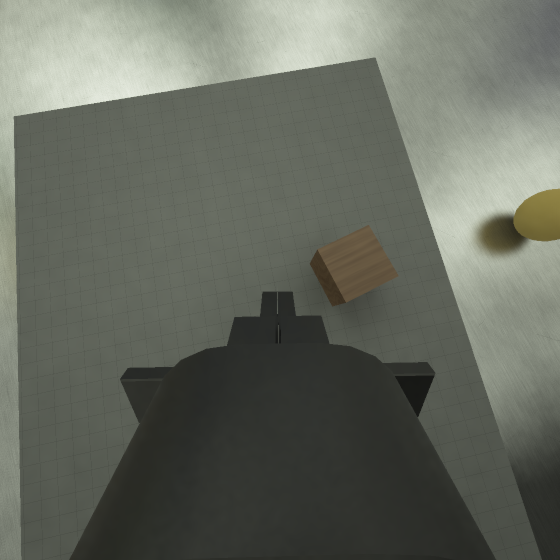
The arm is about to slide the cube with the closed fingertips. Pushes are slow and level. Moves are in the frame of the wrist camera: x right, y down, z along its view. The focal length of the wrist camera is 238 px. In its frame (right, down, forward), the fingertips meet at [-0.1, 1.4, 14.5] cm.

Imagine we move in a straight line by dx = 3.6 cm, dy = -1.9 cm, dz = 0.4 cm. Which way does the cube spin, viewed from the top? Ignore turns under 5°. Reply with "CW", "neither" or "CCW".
neither

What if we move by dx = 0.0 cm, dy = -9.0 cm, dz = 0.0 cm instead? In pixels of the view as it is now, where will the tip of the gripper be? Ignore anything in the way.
[277, 154]

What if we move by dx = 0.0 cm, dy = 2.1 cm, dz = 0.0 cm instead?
[277, 337]

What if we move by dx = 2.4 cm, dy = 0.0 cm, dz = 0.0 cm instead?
[316, 302]
